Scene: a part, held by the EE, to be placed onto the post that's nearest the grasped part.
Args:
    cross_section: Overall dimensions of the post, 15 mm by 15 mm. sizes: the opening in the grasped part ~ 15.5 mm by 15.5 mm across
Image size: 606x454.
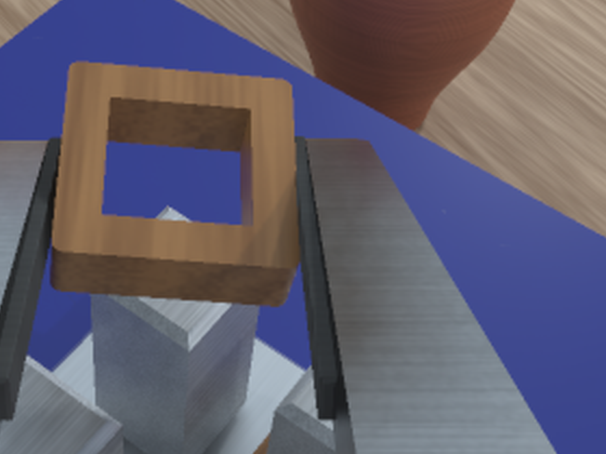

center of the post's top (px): (178, 269)
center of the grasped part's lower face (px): (171, 202)
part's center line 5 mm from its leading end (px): (176, 175)
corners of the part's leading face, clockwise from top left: (67, 105), (279, 123), (286, 309), (48, 291)
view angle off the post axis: 35°
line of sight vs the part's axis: 35°
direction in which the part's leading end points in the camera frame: [-0.11, 0.61, 0.78]
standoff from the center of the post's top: 14 mm
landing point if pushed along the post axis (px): (168, 275)
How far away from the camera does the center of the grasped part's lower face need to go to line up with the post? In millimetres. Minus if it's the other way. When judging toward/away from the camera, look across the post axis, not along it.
1
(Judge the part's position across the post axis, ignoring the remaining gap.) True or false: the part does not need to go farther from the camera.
False
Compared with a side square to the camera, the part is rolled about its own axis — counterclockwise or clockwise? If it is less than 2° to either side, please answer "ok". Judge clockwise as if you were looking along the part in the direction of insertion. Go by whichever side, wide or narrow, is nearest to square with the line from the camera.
counterclockwise
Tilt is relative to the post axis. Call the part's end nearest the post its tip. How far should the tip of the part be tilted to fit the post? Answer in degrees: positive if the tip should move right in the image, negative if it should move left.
+5°
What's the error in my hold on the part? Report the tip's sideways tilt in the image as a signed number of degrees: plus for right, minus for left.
-5°
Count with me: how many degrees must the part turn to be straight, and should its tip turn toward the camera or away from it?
3 degrees, toward the camera.
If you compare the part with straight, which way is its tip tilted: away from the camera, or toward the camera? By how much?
Away from the camera, 3 degrees
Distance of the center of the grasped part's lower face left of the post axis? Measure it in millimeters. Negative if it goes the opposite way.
1
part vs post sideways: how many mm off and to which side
1 mm, left
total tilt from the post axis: 6°
